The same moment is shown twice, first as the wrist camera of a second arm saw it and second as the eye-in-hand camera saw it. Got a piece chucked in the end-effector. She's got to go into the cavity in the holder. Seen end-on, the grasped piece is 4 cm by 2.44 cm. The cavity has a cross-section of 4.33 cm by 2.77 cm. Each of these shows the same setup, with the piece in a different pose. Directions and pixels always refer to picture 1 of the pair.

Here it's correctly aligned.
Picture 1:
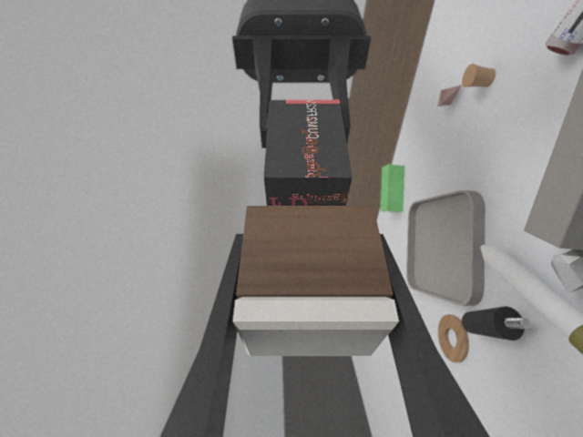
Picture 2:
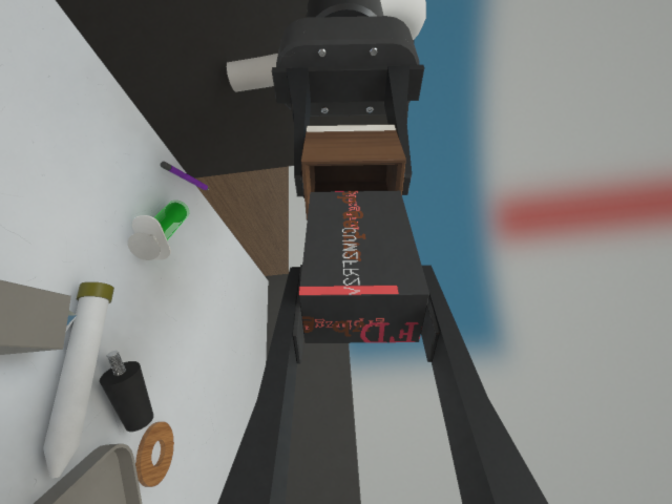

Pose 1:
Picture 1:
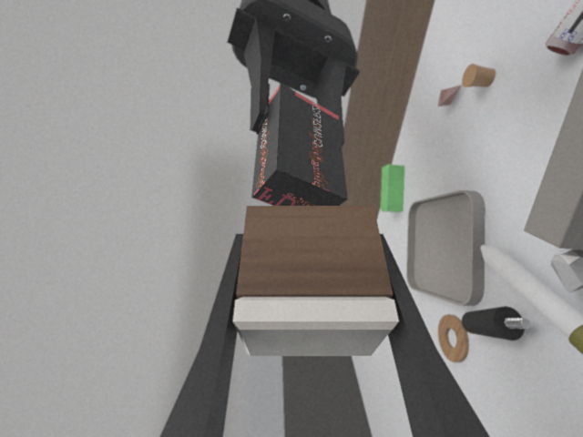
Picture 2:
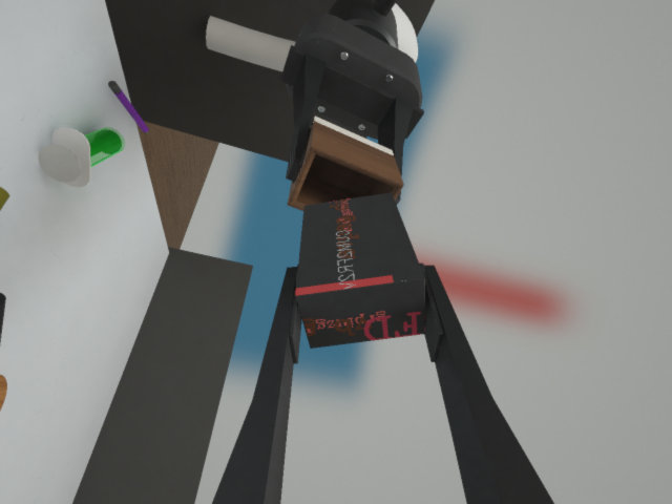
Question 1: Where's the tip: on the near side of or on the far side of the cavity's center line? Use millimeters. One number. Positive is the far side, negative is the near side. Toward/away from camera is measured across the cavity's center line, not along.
1.7
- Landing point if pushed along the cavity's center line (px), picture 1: (300, 233)

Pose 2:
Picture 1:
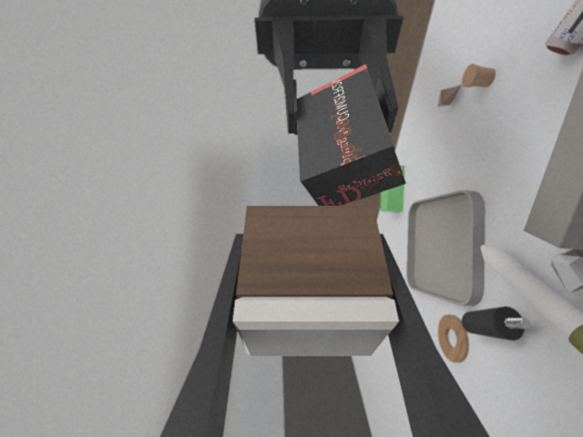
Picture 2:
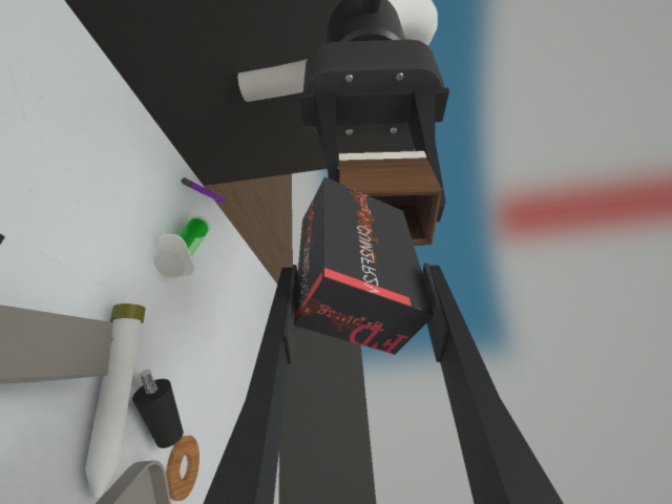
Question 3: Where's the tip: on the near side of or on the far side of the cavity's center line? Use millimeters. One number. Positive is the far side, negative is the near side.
-10.9
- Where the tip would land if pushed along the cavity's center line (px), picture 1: (358, 209)

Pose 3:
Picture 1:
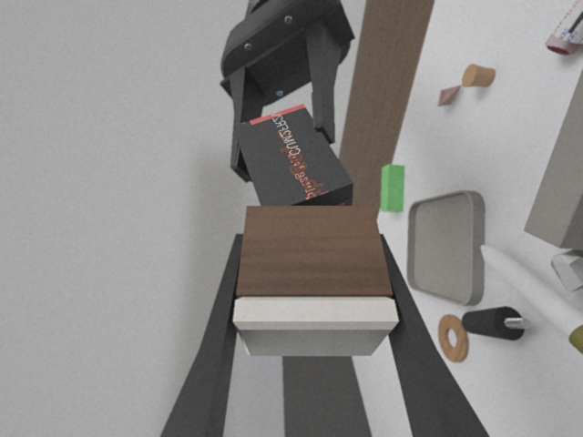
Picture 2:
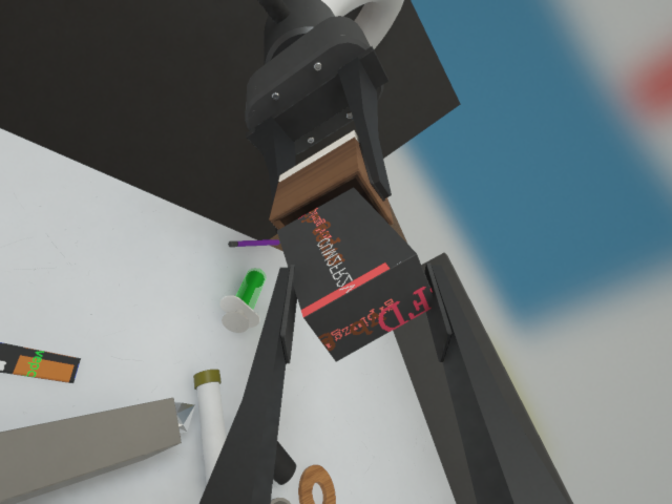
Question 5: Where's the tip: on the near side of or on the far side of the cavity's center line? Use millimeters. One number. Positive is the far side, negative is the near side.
-1.7
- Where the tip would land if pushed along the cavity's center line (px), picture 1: (312, 228)

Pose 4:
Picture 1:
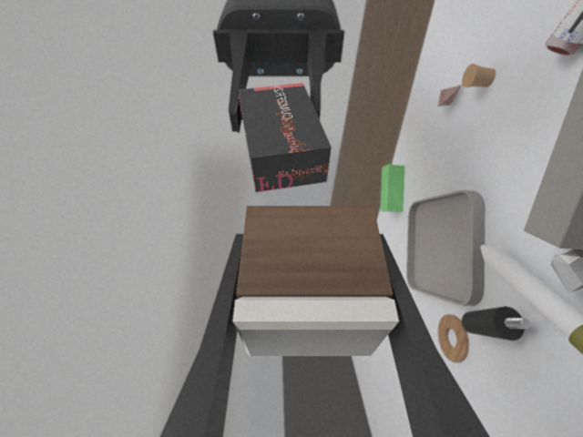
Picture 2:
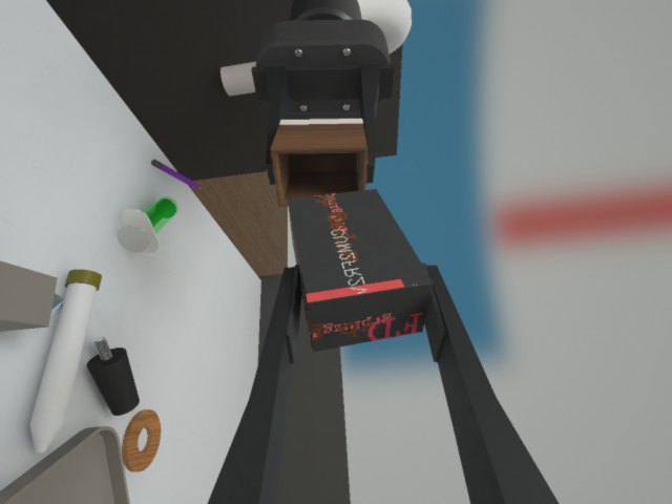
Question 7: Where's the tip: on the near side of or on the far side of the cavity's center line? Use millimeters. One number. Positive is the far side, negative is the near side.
0.1
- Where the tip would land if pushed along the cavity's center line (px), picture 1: (291, 230)
